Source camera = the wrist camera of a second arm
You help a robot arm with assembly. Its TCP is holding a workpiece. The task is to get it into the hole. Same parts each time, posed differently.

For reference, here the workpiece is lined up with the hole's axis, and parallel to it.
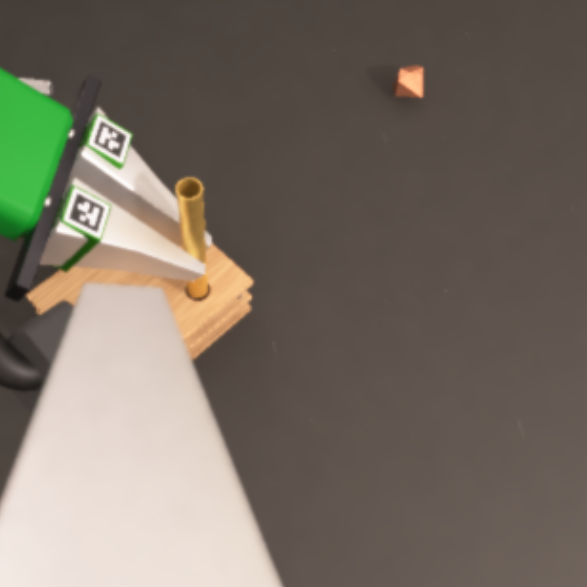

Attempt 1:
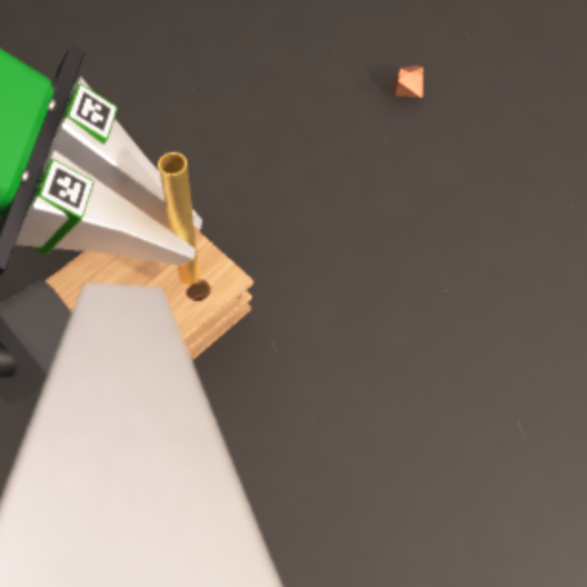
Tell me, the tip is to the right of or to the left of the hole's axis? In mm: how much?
3.6 mm left
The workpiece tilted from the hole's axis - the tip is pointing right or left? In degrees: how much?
1° right
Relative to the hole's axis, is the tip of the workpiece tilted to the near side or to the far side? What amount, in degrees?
0°
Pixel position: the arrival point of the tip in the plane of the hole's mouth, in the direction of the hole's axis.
(191, 291)

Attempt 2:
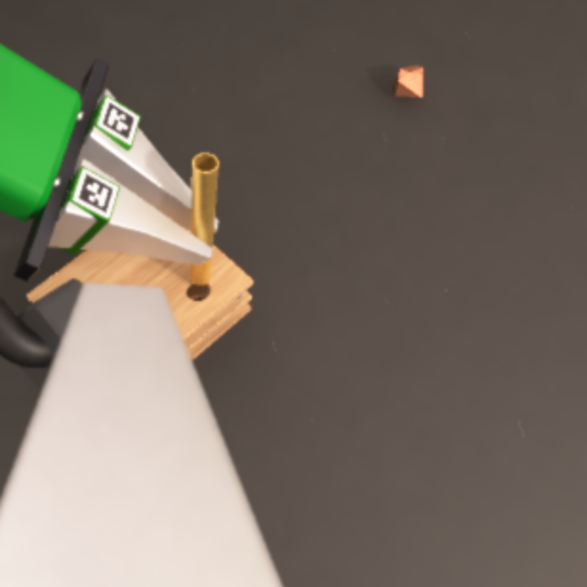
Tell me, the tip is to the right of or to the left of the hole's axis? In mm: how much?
1.7 mm right
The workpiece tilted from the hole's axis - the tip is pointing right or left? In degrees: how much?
4° left
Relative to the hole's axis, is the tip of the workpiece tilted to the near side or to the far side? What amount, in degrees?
3° to the near side
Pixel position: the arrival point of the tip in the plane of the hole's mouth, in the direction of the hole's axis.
(200, 279)

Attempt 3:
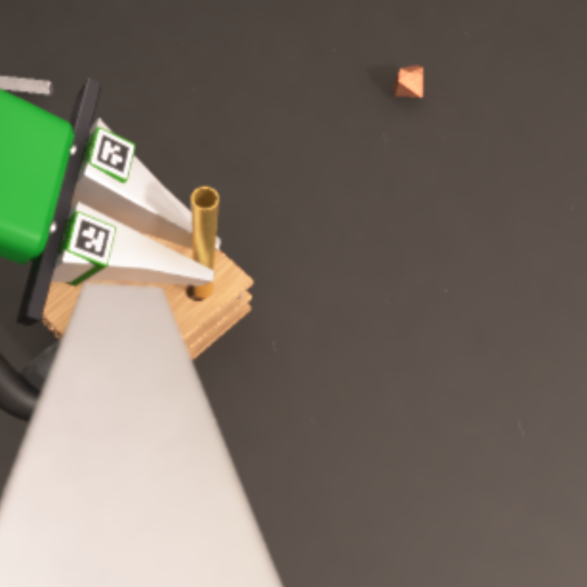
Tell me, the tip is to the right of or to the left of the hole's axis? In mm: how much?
2.7 mm right
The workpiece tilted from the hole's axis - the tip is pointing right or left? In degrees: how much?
2° left
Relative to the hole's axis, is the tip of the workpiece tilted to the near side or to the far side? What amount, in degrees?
3° to the far side
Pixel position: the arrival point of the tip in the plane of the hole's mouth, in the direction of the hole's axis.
(203, 290)
